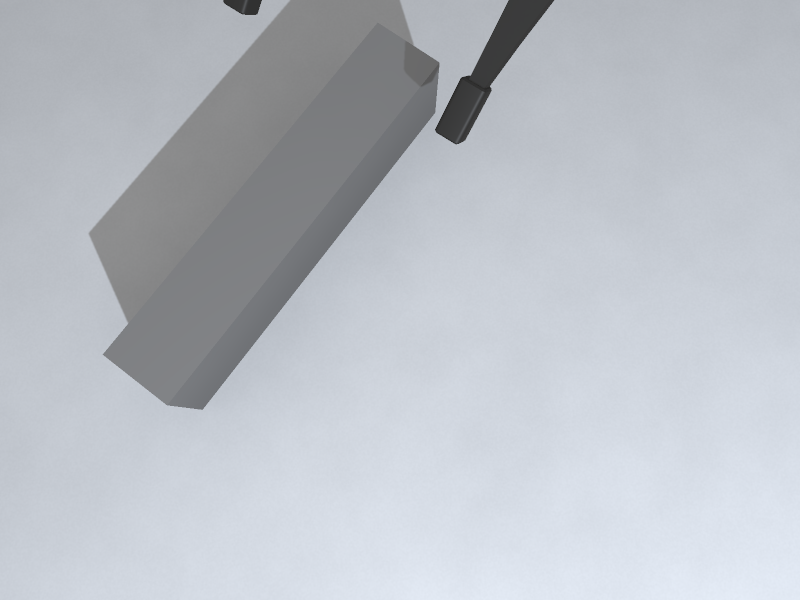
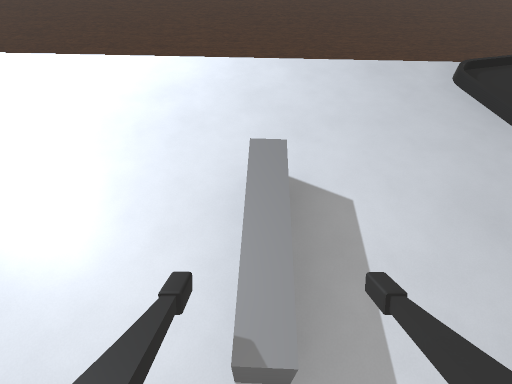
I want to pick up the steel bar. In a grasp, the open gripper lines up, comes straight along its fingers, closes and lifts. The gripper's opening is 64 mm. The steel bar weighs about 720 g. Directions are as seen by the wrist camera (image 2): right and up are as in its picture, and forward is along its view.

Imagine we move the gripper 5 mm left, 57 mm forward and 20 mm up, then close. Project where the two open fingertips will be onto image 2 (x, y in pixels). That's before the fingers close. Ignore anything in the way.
(204, 215) and (317, 216)

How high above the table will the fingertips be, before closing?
15 mm

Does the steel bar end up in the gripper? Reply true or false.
true

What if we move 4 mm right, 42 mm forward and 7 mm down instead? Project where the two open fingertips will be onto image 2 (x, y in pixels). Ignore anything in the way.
(219, 269) and (342, 269)

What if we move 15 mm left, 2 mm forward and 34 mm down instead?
(152, 371) and (322, 370)

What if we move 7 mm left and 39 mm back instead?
(128, 331) and (395, 331)

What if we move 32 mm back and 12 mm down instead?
(166, 365) and (409, 365)
